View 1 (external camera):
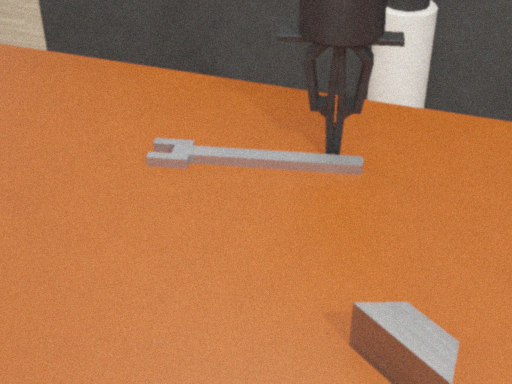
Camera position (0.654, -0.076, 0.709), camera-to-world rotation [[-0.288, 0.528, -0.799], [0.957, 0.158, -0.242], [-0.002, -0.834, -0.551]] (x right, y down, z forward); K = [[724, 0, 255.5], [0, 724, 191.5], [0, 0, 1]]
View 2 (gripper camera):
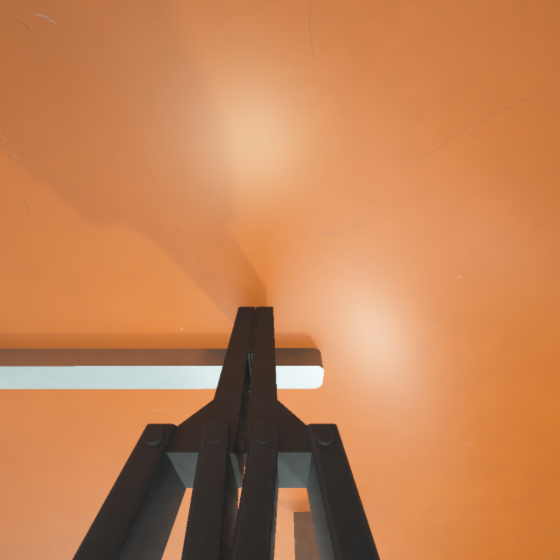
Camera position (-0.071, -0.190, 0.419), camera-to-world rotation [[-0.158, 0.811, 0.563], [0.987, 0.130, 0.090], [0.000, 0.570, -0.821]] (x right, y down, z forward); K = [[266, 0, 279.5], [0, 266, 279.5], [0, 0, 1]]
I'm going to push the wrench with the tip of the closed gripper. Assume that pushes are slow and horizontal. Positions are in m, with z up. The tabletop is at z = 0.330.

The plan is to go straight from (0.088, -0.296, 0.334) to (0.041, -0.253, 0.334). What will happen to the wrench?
It slides along with almost no turn.
